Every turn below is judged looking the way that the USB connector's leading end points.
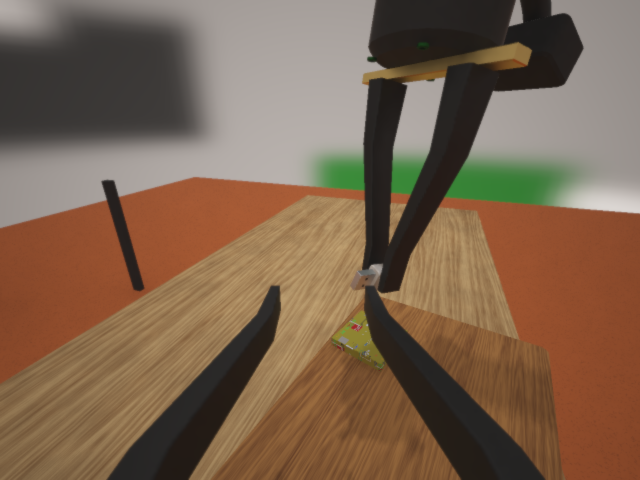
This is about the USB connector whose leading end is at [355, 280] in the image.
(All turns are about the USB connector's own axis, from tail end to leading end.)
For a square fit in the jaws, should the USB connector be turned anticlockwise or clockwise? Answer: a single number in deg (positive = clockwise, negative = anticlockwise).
17
